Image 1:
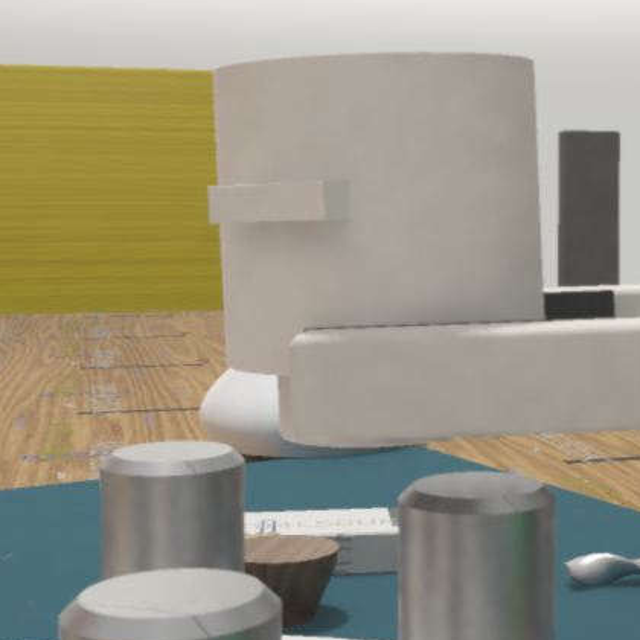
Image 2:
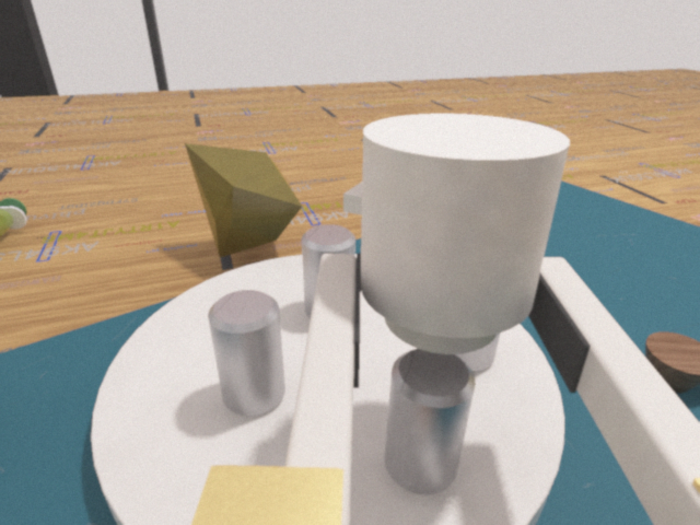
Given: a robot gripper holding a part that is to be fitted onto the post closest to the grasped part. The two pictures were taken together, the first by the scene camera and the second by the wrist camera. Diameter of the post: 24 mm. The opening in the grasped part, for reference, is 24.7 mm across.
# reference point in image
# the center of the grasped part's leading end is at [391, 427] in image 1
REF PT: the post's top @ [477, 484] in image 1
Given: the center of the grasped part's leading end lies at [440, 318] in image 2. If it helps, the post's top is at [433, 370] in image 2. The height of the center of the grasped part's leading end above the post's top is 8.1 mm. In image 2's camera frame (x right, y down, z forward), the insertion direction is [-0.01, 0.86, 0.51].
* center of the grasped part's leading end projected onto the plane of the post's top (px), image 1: [391, 479]
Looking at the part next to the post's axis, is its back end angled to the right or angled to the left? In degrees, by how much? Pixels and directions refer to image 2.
1° left
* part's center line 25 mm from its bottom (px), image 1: [384, 266]
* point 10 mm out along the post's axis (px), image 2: [437, 343]
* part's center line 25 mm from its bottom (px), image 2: [449, 244]
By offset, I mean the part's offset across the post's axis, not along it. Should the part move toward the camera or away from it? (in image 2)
toward
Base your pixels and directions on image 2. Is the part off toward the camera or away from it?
away
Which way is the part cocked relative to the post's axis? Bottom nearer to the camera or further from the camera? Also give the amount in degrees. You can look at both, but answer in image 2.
2° nearer
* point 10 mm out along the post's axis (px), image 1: [477, 418]
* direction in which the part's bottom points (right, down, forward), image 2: [-0.01, 0.88, 0.47]
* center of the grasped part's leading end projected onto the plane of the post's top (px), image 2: [437, 339]
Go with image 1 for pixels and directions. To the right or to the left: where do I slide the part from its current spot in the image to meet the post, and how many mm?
To the right, 13.1 mm
